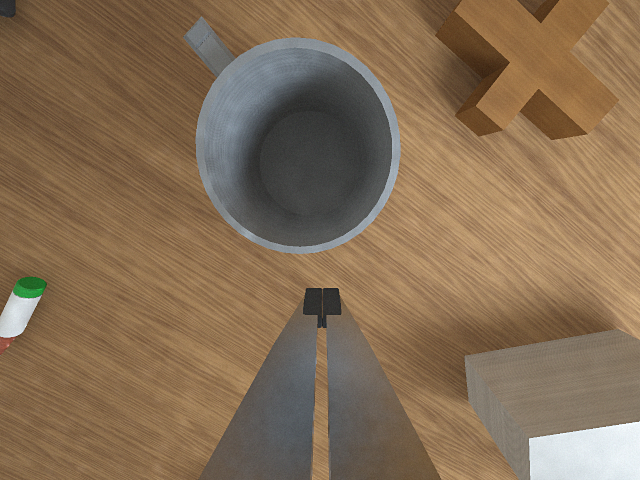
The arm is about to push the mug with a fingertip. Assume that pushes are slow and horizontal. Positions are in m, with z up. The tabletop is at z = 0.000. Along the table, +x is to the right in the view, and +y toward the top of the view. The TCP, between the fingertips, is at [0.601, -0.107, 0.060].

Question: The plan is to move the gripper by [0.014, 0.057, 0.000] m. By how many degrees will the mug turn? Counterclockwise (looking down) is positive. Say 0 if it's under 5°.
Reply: 9

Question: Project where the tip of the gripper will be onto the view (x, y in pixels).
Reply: [344, 208]

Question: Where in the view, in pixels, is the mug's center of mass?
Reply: [300, 155]

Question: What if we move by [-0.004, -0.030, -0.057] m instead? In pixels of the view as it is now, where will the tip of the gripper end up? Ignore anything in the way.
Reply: [318, 295]

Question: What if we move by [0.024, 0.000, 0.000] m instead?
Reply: [357, 293]

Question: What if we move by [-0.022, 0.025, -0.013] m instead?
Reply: [290, 251]

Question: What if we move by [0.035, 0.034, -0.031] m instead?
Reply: [368, 233]
